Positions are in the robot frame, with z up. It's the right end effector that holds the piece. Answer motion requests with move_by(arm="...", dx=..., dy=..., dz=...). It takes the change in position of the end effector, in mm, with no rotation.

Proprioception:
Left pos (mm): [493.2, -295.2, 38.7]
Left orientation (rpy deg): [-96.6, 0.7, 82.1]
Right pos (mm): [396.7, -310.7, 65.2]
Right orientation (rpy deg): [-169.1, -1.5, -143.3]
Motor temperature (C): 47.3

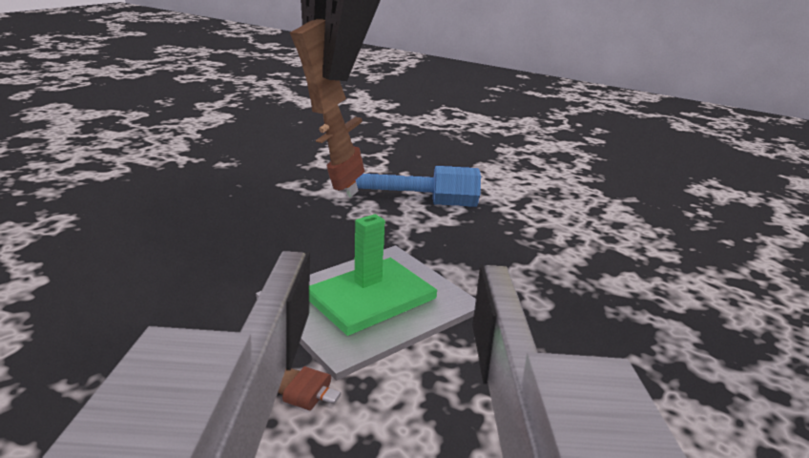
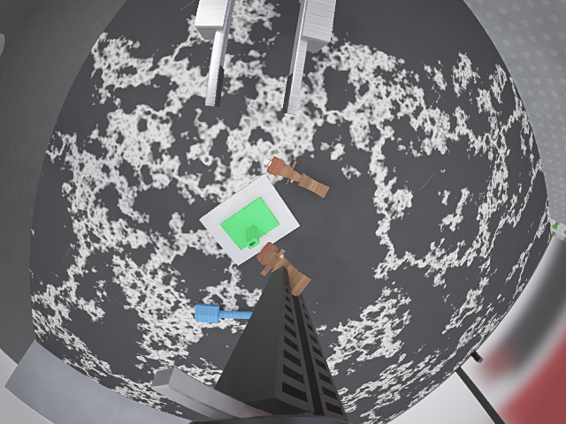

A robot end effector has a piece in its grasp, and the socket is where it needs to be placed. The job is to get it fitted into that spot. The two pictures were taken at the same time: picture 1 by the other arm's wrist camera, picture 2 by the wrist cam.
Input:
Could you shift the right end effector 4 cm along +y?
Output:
move_by(arm="right", dx=0.0, dy=40.0, dz=0.0)

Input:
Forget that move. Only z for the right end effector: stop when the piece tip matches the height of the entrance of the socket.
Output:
move_by(arm="right", dx=0.0, dy=0.0, dz=-12.4)

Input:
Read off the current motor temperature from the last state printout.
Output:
47.3 C
